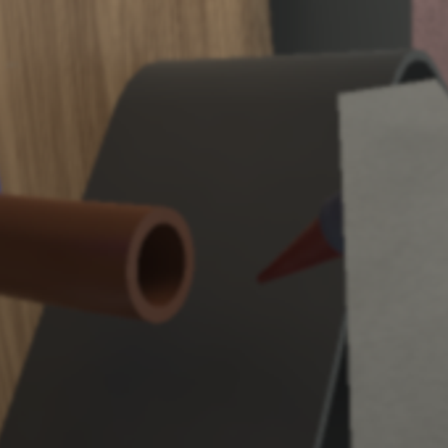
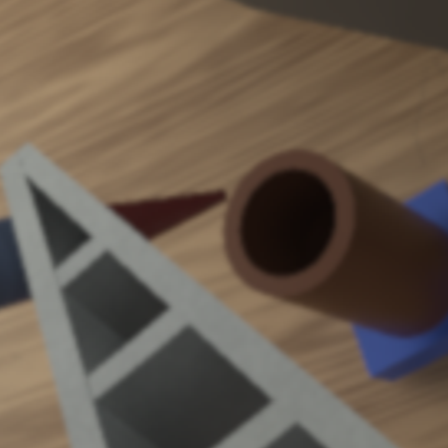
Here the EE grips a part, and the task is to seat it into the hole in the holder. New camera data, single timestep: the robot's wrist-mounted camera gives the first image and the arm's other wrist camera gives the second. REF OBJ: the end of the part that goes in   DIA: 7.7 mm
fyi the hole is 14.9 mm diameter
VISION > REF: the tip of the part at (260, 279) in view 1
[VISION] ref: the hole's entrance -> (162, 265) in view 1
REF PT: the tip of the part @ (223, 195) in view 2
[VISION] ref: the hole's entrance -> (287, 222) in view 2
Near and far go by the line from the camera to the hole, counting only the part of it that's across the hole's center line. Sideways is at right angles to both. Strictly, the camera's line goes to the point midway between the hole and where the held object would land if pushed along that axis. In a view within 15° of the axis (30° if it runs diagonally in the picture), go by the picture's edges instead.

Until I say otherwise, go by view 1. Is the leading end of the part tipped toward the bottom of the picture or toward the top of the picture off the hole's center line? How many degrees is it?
Down, 23.0 degrees
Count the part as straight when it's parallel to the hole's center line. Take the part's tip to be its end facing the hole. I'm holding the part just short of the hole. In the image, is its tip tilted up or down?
Down
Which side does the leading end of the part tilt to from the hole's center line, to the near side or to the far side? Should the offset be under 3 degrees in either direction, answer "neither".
Far side
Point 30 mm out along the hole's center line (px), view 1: (322, 278)
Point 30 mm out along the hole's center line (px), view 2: (173, 169)
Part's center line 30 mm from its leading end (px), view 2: (10, 261)
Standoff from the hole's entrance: 19.5 mm
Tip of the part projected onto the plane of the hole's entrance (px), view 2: (292, 227)
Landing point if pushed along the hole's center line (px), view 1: (159, 269)
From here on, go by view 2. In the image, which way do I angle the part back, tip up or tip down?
Tip down
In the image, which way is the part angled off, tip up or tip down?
Tip up
